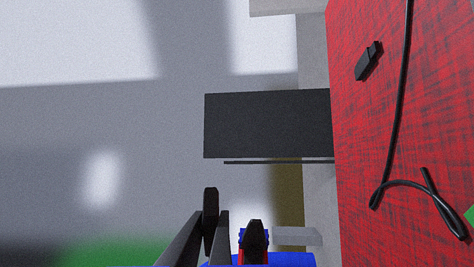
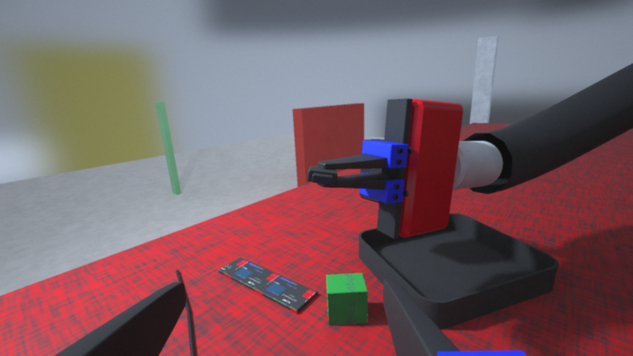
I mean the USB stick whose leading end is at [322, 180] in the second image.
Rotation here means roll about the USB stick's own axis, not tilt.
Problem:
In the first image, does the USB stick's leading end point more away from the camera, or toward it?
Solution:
Away

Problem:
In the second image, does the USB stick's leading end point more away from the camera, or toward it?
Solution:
Toward

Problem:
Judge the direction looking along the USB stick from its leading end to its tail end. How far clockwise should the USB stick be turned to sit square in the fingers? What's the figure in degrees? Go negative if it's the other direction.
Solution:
-5
